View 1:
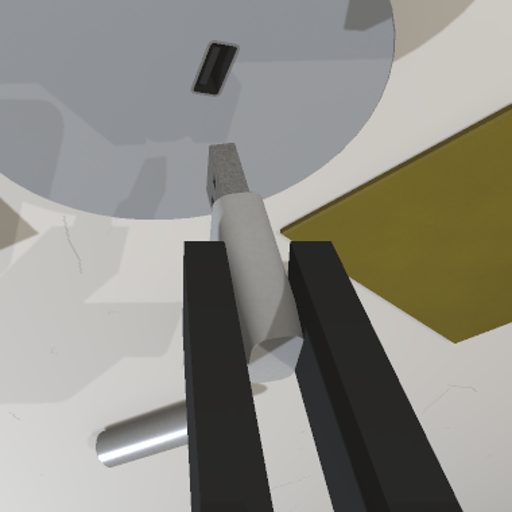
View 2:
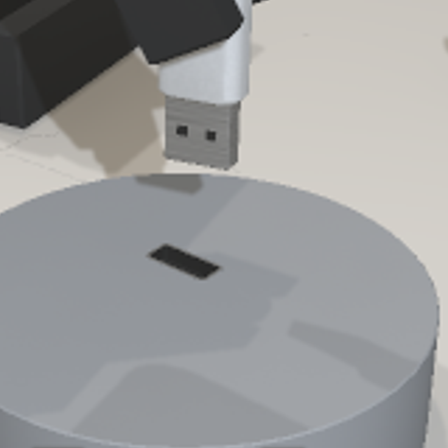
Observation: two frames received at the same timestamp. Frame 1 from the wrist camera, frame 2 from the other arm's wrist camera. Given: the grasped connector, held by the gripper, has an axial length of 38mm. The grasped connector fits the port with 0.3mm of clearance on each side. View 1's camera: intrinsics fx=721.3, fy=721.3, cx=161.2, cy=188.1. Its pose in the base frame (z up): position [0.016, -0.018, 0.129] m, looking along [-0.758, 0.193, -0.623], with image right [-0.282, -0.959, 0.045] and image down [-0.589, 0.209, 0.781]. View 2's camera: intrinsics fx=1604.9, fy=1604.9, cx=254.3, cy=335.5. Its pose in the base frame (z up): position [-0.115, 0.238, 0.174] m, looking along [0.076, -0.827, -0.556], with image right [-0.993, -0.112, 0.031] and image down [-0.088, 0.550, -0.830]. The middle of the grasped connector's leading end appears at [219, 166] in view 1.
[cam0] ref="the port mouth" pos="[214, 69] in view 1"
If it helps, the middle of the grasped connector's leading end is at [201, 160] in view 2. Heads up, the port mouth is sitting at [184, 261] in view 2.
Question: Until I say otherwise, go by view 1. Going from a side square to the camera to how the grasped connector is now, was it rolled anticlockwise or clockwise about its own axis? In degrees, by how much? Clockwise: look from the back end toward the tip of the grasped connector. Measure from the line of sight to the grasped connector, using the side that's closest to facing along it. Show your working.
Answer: Across its tip, its midline runs from [207, 167] to [232, 164]
Square to the camera, that would run from [207, 169] to [232, 162]
So it's rolled about 14° clockwise
Answer: clockwise, 14 degrees

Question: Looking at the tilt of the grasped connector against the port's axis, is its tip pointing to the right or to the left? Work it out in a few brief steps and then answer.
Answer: Tip at [219, 166]
30 mm back along its center line: [260, 311]
If it were straight, that would be at [238, 316]
The difference has a component of 22.5 px to the right
At about 6.64 px/mm, that's 22.5 / 6.64 = 3.4 mm
Its back end leans asin(3.4 / 30) = 7° that way, so its tip points to the left
Answer: left

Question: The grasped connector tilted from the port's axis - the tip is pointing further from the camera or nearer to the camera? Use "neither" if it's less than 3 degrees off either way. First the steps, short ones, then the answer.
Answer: Tip at [219, 166]
30 mm back along its center line: [260, 311]
If it were straight, that would be at [238, 316]
The difference has a component of 1.5 px nearer to the camera
At about 3.17 px/mm, that's 1.5 / 3.17 = 0.5 mm
Its back end leans asin(0.5 / 30) = 1° that way, so its tip points further from the camera
Answer: neither

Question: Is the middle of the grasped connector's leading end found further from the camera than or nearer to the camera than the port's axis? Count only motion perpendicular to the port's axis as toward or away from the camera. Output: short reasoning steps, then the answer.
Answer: View 1: tip at [219, 166], port at [214, 69]
View 2: tip at [201, 160], port at [184, 261]
Let g be the gap along the axis, d the offset away from view 1's camera, and s the offset to the right in view 1
s ≈ -1.3 mm
In view 1 it looks 16.9 mm out along the axis: 0.68 g + 0.74 d + 0.01 s = 16.9
In view 2 it looks 17.2 mm out along the axis: 0.86 g - 0.14 d + 0.5 s = 17.2
Solving: g = 21.3 mm, d = 3.3 mm
Answer: further

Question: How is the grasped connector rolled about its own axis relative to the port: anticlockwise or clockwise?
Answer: anticlockwise

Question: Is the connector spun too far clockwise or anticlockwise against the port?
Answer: anticlockwise
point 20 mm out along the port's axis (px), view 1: [224, 147]
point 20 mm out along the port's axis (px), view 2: [184, 162]
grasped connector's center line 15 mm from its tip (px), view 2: [203, 76]
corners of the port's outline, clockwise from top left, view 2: [147, 255], [166, 244], [220, 267], [202, 279]
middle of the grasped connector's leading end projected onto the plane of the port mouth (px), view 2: [199, 268]
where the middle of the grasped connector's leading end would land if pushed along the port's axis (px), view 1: [209, 83]

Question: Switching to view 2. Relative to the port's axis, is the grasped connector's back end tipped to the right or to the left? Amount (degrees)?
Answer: right, 1 degree
